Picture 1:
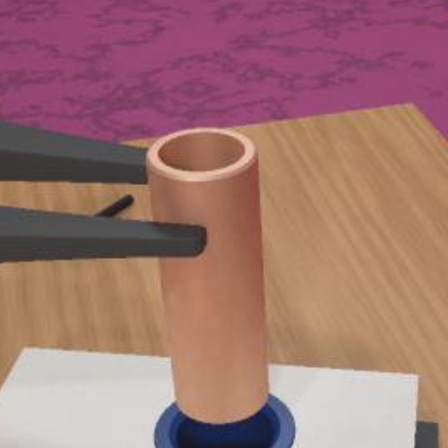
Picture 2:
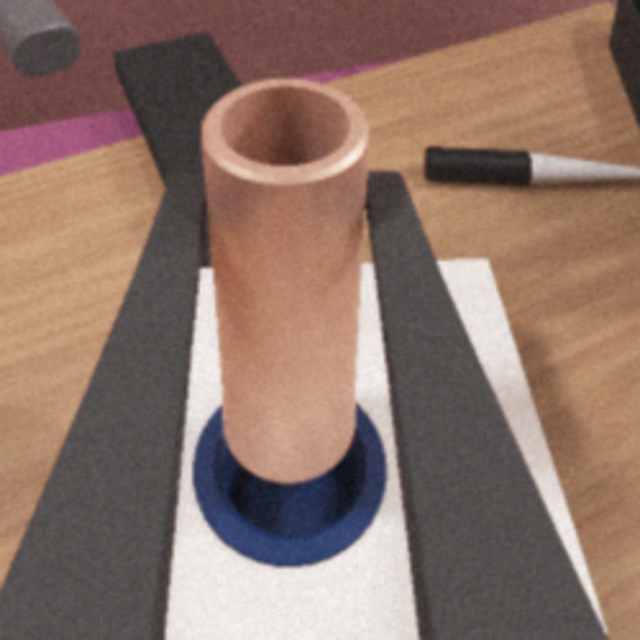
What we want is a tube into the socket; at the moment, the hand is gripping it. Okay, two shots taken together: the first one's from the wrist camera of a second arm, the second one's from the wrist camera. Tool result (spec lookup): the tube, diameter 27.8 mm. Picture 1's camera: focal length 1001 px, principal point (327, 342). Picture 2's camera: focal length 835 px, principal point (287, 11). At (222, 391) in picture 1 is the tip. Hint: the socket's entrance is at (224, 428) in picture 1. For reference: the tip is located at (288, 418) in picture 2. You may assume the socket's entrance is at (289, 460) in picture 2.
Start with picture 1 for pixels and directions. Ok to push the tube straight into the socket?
Yes. It's lined up and straight, so push it straight in.

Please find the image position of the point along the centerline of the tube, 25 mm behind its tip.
(216, 323)

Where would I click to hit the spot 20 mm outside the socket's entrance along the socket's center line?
(220, 378)

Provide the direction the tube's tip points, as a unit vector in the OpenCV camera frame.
[0.00, 0.79, 0.61]

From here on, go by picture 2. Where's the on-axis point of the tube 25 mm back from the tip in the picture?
(287, 339)

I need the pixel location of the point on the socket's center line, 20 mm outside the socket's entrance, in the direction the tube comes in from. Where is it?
(288, 403)

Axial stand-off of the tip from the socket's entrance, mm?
14.8 mm

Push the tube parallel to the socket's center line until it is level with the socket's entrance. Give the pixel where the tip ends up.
(289, 459)

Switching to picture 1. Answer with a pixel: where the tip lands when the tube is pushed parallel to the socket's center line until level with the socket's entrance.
(225, 428)
